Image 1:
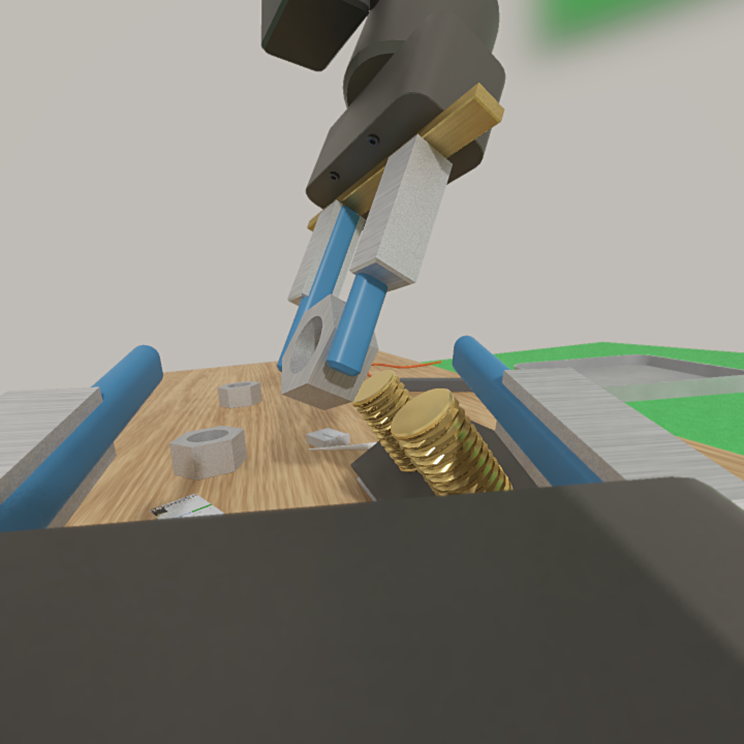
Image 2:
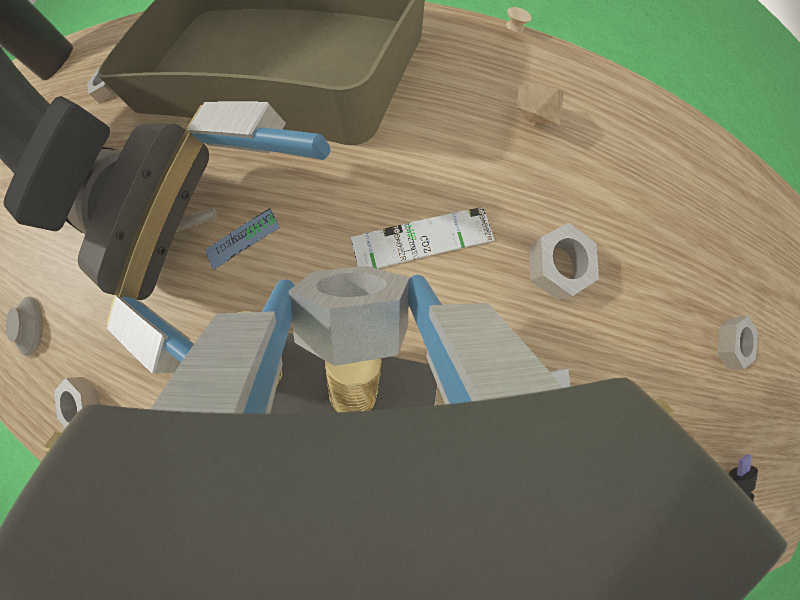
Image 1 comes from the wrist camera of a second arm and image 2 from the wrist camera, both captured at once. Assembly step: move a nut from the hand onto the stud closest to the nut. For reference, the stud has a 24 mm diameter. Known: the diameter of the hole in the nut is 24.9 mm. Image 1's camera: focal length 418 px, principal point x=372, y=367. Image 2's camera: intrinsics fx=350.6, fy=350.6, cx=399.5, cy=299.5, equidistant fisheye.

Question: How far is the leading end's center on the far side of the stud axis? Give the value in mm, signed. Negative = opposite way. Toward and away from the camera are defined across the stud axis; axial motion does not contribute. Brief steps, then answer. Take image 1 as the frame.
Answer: Image 1: leading end at x=347, y=363, stud at x=371, y=385
Image 2: leading end at x=353, y=334, stud at x=353, y=359
Let g be the gap along the axis, d the offset away from image 1's camera, and s the offset to the right in image 1
s ≈ -2.6 mm
In image 1 it looks 13.1 mm out along the axis: 0.95 g + 0.31 d = 13.1
In image 2 it looks -0.1 mm across the axis (right is positive): 0.93 d - 0.37 s = -0.1
Solving: g = 14.2 mm, d = -1.1 mm
Final answer: -1.1

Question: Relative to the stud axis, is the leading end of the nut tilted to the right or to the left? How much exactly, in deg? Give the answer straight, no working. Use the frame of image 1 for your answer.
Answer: right, 26°

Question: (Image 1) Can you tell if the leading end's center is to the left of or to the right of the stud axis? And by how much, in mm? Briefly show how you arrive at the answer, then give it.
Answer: Leading end at x=347, y=363, stud at x=371, y=385
Gap along the axis ≈ 14.2 mm
Pushed straight on, it lands at x=366, y=389
Its miss has a component of 6.1 px to the left
Scale that way ≈ 2.32 px/mm
Offset = 6.1 / 2.32 = 2.6 mm
Final answer: left, 2.6 mm

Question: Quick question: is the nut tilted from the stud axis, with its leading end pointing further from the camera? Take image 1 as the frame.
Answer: yes
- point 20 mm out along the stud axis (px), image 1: x=344, y=348
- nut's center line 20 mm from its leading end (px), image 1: x=306, y=344
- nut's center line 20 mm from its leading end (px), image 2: x=351, y=284
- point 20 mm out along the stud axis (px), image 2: x=353, y=333
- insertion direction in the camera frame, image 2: [-0.12, 0.61, 0.78]
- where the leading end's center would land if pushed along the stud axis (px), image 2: x=352, y=353
